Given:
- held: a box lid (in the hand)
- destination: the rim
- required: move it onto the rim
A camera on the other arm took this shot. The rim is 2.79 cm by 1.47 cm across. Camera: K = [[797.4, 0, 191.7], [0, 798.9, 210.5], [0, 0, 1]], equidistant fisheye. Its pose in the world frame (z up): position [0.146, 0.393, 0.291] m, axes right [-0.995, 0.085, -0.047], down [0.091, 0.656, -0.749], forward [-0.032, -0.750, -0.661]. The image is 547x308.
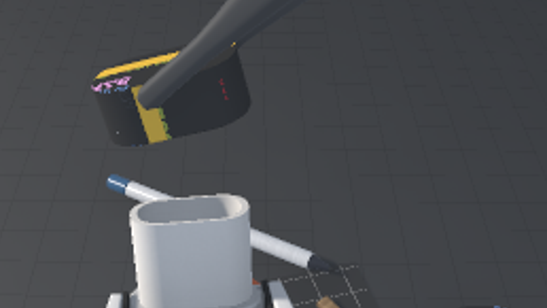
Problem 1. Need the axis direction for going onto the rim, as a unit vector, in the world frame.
[0.00, 0.30, -0.95]

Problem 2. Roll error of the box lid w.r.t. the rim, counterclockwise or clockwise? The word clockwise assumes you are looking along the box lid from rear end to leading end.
clockwise

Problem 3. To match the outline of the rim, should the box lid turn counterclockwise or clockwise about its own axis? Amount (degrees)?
counterclockwise, 8°

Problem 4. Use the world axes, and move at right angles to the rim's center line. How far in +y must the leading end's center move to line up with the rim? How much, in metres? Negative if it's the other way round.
-0.0019

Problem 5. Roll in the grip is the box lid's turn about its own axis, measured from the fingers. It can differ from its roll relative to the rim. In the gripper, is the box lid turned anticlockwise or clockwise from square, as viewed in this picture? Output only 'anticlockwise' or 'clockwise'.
anticlockwise

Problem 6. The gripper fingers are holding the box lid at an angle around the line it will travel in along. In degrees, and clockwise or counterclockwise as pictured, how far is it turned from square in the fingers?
11 degrees, counterclockwise

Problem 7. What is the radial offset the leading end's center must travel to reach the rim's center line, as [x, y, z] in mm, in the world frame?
[-0.4, -1.9, -0.6]

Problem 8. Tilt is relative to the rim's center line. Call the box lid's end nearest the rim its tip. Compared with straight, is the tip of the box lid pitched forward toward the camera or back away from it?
The tip is pitched back away from the camera.

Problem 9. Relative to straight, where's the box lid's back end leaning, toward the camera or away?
It's leaning toward the camera.

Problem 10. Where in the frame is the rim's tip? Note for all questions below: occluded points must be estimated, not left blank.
x=189, y=209

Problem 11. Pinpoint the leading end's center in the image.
x=180, y=119

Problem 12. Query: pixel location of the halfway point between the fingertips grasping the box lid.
x=163, y=91

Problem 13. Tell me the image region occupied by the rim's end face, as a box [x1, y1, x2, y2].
[130, 194, 248, 224]

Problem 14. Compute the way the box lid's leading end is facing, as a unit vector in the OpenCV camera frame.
[0.27, 0.83, 0.49]

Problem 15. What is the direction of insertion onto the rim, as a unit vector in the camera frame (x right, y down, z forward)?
[0.07, 0.91, 0.41]

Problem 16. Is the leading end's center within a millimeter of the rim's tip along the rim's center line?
no

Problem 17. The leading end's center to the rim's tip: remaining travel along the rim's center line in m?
0.0228 m

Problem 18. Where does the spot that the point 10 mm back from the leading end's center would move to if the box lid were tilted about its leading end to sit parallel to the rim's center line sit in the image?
x=177, y=75

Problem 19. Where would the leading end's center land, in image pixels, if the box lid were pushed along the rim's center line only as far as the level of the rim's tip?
x=187, y=213
